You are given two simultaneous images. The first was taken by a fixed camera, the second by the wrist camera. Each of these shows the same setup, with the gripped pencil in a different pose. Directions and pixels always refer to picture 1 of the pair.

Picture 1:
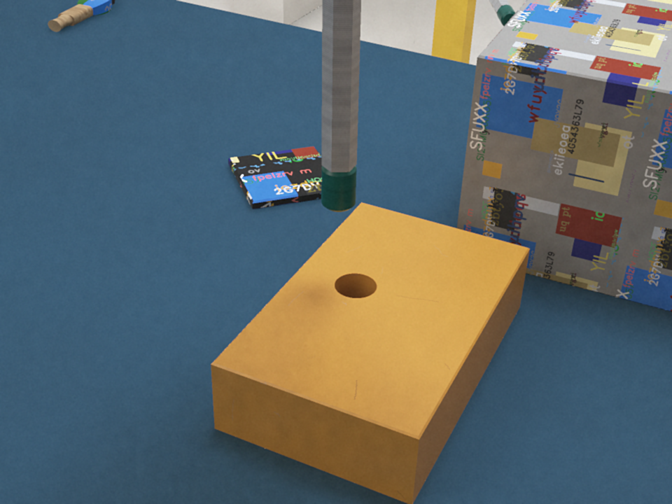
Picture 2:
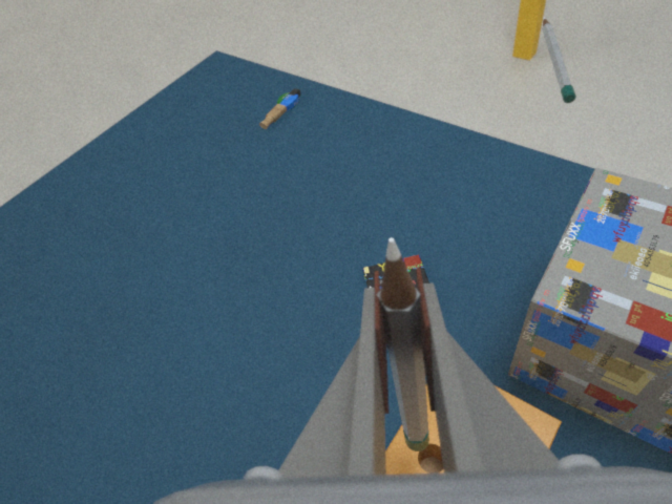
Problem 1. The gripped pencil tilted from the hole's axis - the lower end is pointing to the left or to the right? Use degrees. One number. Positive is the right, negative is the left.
0.9
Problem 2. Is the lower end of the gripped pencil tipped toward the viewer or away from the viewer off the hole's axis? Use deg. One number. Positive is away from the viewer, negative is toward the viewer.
0.0
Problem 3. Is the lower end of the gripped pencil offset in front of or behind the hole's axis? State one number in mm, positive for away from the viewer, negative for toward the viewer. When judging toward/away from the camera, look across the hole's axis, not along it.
-0.9
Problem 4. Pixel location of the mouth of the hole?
(355, 285)
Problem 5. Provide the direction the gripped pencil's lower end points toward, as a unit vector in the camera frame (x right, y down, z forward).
[-0.01, 0.83, 0.56]

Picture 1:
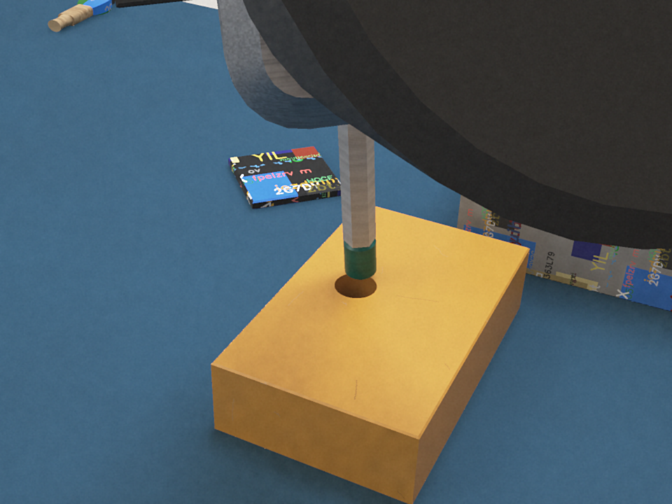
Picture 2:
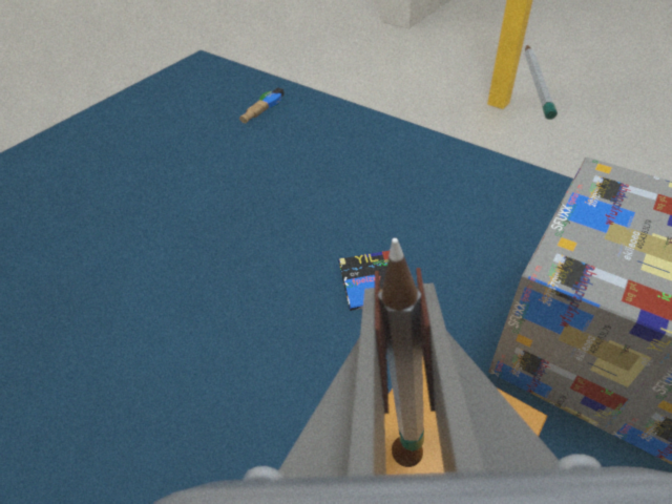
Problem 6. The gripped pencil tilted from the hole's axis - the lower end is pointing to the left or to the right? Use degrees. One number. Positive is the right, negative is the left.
3.8
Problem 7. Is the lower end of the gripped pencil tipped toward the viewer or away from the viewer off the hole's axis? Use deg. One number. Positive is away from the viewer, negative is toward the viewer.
5.9
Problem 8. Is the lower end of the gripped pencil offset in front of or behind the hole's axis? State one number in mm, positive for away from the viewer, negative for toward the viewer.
3.9
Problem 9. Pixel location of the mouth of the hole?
(355, 285)
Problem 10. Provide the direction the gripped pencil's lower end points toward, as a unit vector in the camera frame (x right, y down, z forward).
[0.04, 0.77, 0.64]

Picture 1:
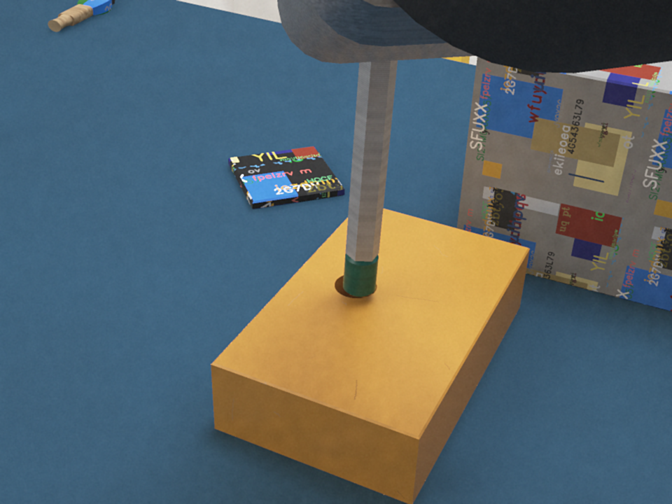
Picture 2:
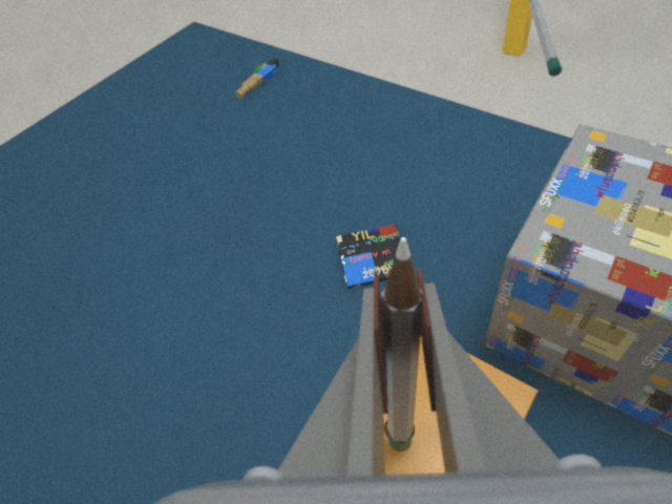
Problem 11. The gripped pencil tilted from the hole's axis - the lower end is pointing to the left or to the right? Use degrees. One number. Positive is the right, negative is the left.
-1.5
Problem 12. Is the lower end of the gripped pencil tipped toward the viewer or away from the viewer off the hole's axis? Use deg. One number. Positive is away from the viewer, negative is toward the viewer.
-0.4
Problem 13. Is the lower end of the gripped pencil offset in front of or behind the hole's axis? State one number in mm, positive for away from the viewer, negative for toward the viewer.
-4.7
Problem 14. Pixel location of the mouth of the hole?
(355, 285)
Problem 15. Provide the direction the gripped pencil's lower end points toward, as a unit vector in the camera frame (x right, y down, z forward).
[-0.06, 0.83, 0.55]

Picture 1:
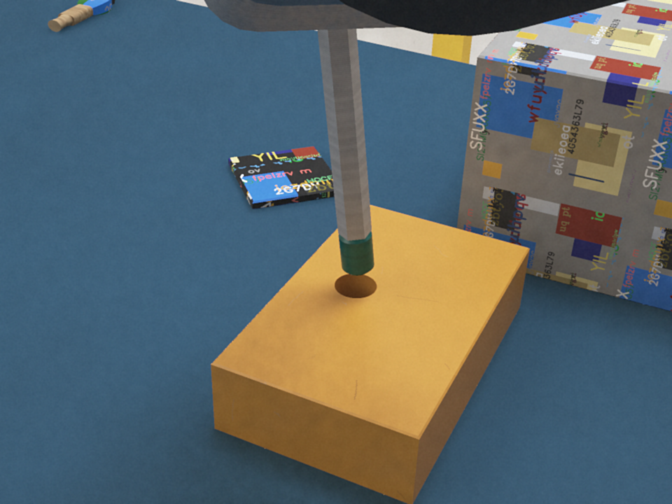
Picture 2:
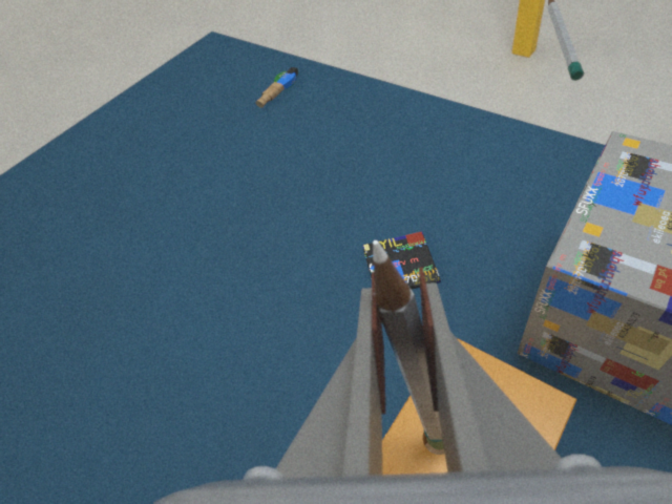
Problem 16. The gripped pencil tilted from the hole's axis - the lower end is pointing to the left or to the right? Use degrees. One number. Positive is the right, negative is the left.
6.5
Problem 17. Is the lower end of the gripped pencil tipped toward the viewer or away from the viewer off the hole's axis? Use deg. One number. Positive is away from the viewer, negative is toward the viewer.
1.6
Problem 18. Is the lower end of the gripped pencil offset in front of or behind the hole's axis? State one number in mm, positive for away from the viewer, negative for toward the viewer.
-1.9
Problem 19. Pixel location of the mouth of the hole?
(355, 285)
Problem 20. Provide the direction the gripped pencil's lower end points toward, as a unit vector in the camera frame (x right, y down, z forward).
[0.08, 0.81, 0.57]

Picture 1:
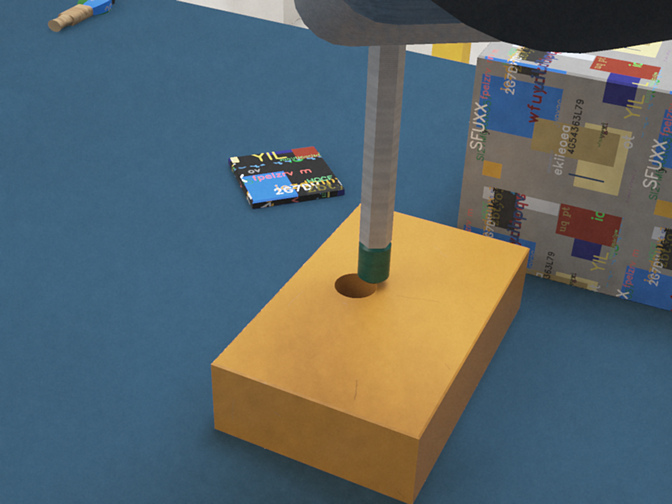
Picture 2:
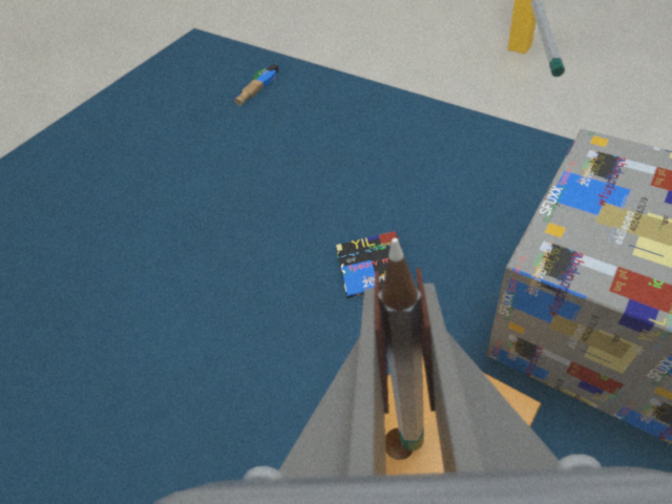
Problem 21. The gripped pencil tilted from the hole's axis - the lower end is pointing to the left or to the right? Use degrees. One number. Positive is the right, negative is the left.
0.0
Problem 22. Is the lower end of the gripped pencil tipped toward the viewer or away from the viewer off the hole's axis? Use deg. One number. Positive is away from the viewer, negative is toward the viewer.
0.0
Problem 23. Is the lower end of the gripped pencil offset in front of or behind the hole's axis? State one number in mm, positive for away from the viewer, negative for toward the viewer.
1.9
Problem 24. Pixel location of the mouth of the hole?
(355, 285)
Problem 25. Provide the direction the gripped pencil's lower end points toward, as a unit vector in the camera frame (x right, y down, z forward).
[-0.03, 0.83, 0.56]

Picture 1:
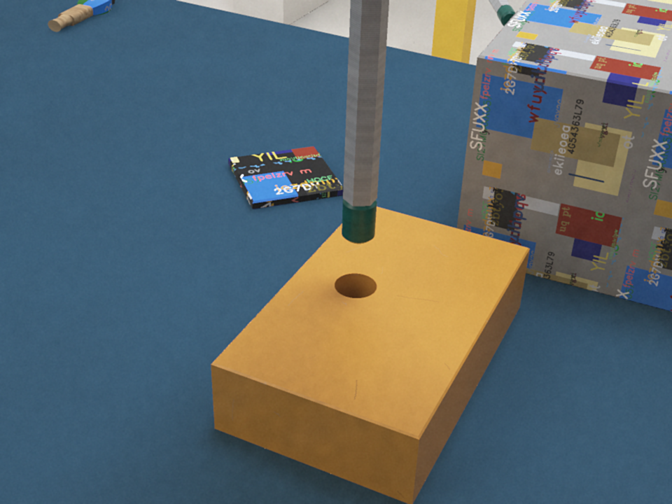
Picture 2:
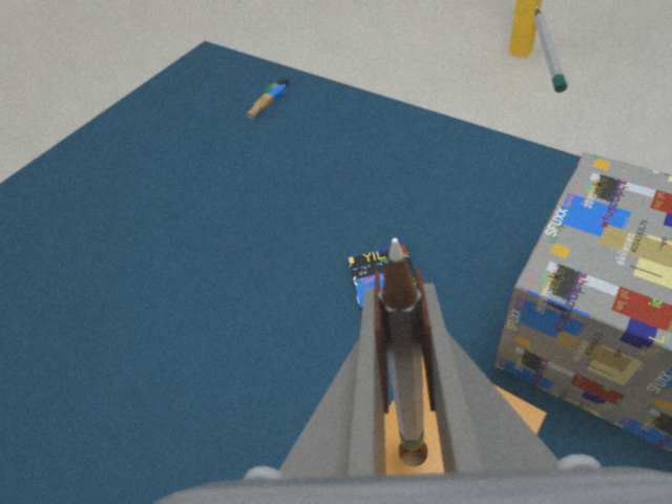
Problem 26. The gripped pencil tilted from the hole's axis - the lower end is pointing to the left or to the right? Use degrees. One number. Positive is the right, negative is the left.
0.0
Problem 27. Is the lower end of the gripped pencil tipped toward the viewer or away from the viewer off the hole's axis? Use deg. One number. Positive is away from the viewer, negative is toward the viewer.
0.0
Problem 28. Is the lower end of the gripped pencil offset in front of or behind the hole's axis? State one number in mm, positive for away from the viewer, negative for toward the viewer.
0.0
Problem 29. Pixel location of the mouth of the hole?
(355, 285)
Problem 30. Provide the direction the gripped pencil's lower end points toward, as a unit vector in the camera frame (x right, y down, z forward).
[-0.03, 0.83, 0.56]
